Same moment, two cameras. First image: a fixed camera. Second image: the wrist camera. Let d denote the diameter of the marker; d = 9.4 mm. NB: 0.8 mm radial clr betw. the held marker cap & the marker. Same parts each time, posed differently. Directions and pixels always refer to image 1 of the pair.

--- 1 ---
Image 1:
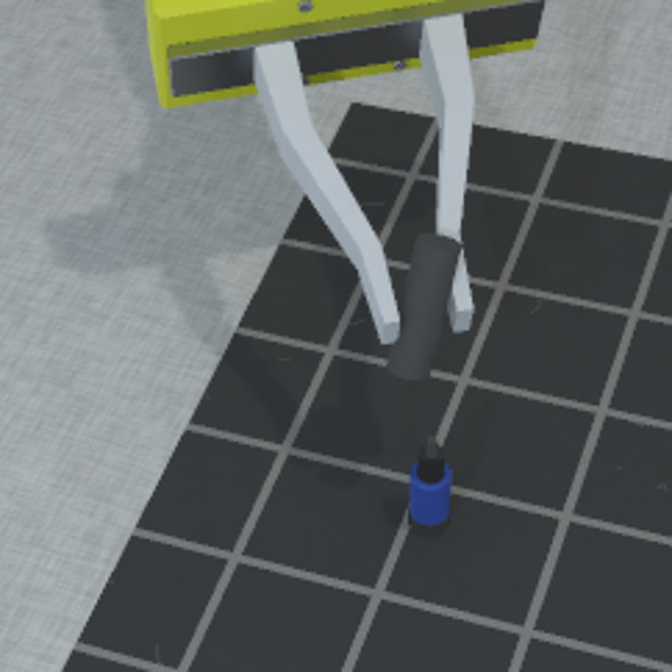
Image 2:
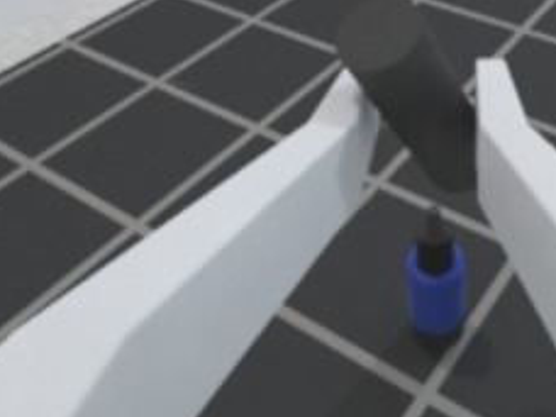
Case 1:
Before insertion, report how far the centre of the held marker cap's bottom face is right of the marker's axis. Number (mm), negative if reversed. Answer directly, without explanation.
-8.2

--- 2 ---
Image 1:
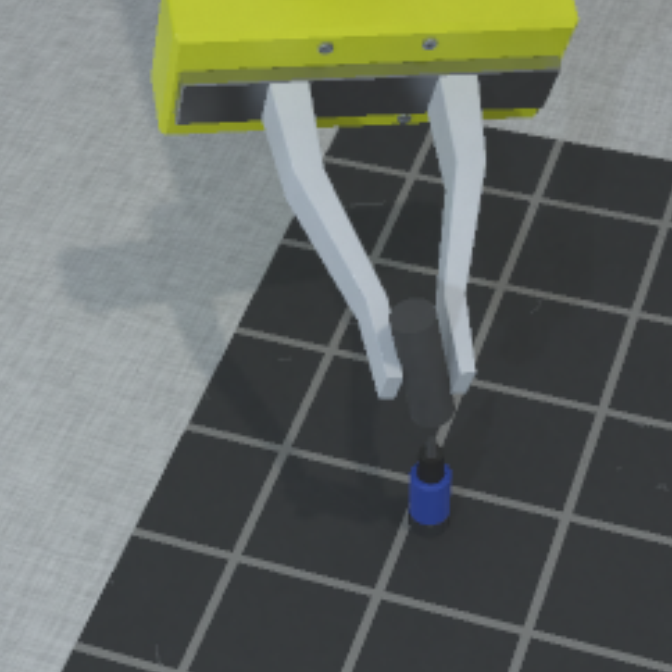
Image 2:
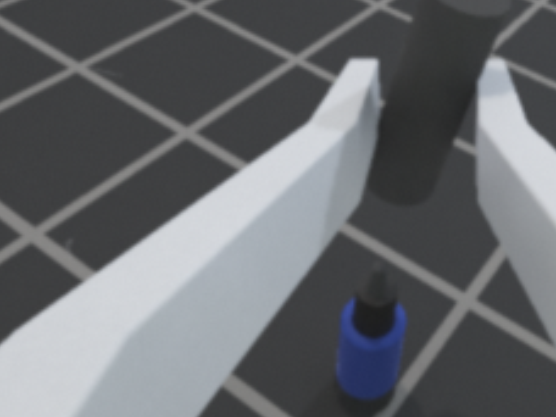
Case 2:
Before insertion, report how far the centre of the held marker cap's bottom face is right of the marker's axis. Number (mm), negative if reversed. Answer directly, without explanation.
-0.1

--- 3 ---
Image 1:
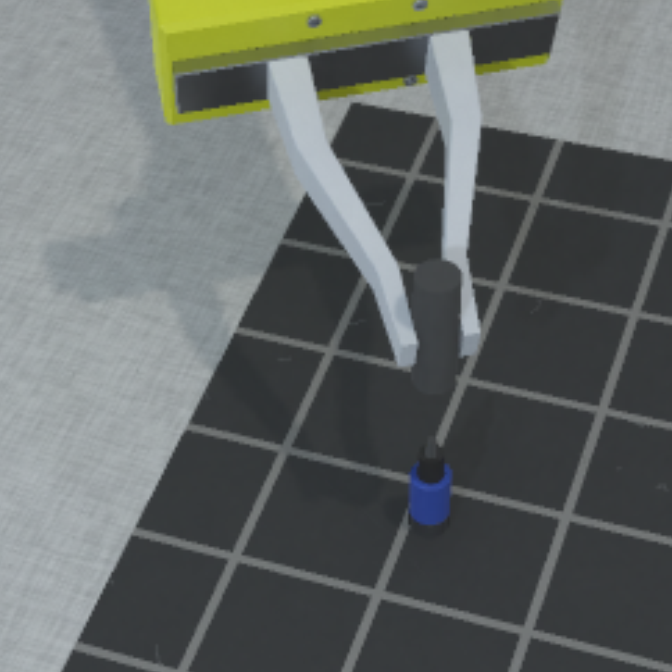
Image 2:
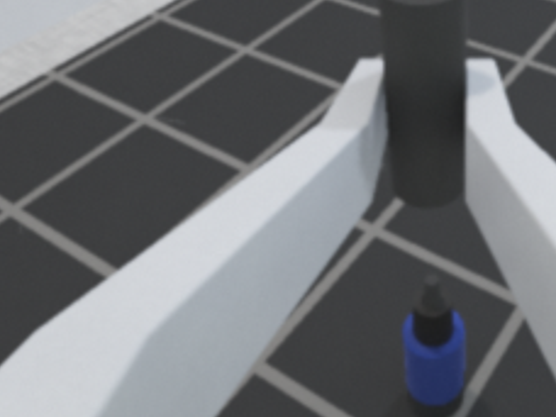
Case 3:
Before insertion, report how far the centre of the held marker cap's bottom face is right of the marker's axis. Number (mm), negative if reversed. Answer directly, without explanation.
0.0
